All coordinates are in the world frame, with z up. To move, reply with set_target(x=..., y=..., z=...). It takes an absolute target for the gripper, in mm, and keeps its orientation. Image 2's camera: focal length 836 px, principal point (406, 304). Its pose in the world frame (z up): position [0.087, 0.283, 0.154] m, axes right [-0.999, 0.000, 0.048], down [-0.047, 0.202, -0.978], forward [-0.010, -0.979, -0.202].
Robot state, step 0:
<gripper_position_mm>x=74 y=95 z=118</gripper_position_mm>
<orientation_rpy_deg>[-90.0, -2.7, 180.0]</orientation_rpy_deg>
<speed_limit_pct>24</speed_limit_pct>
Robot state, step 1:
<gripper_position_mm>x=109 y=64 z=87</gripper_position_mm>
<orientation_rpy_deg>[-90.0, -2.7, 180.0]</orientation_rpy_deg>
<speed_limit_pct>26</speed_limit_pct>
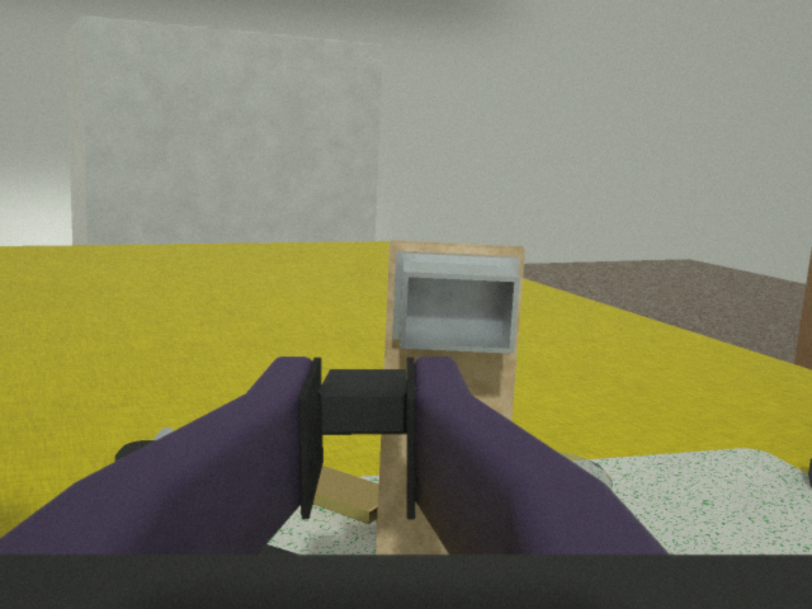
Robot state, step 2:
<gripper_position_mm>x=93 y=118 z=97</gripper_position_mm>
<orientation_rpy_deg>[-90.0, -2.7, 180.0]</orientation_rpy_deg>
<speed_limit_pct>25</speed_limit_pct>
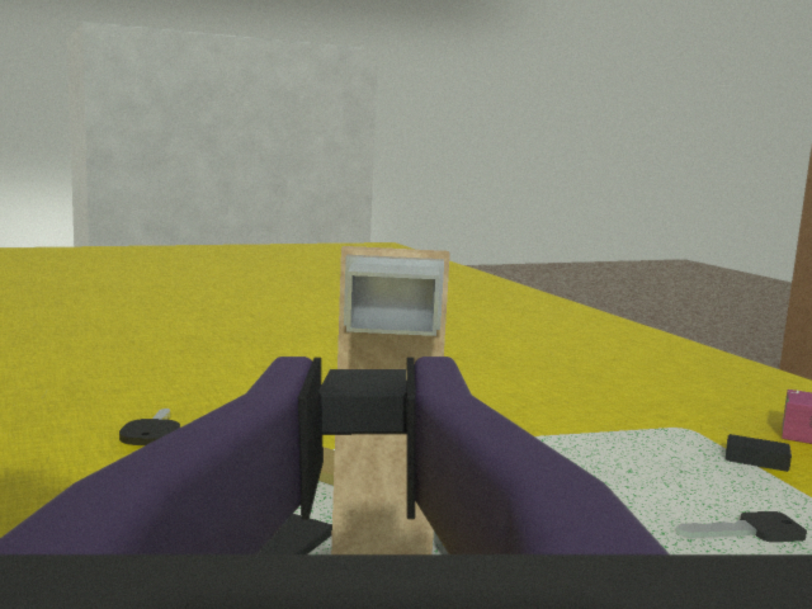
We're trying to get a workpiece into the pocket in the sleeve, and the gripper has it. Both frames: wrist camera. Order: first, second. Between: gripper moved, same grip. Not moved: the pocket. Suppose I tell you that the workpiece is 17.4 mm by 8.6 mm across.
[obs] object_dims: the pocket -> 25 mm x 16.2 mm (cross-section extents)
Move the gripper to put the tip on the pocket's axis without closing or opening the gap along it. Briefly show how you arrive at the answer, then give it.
Now at x=93 y=118 z=97
Move by x=-4 y=0 z=7
x: 93 - 4 = 89
y: 118 + 0 = 118
z: 97 + 7 = 104
Final answer: set_target(x=89, y=118, z=104)
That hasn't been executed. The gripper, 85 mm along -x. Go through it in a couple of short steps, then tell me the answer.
Now at x=93 y=118 z=97
Move by x=-85 y=0 z=0
x: 93 - 85 = 8
y: 118 + 0 = 118
z: 97 + 0 = 97
Final answer: set_target(x=8, y=118, z=97)
